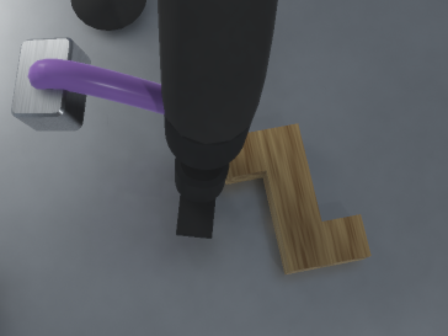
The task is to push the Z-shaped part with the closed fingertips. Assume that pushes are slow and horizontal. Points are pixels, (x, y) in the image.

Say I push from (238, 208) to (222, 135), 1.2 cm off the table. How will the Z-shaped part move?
It slides, and turns clockwise by about 30° (seen from above).
